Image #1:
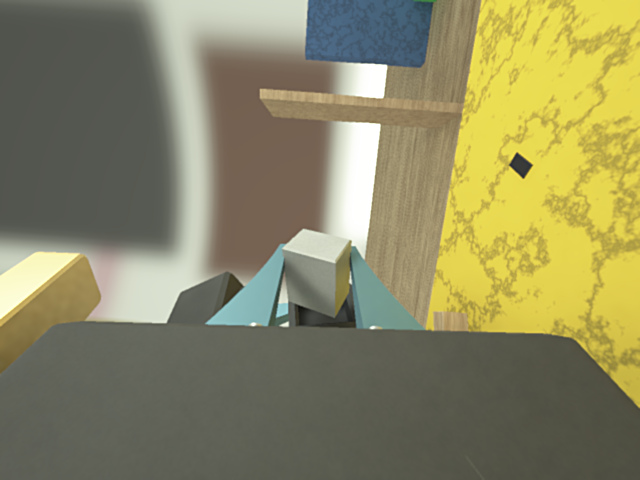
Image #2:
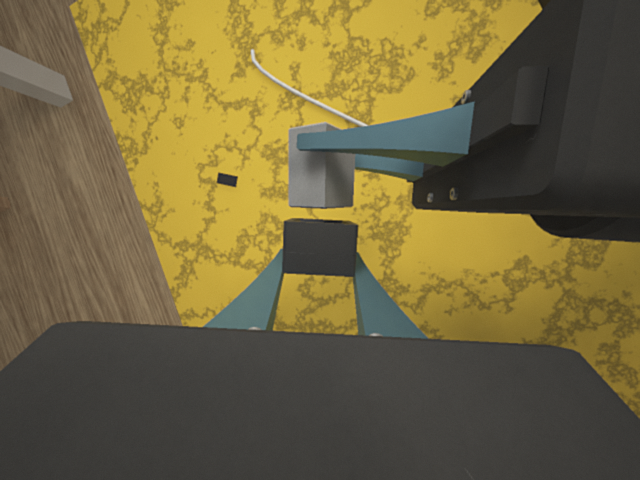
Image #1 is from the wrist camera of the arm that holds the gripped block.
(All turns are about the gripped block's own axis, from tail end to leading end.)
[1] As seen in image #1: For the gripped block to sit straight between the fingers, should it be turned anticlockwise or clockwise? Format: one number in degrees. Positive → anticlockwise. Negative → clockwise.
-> 25
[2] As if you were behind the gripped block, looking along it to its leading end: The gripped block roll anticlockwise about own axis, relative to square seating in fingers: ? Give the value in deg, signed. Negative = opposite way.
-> -25
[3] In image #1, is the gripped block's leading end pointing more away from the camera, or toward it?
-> Away
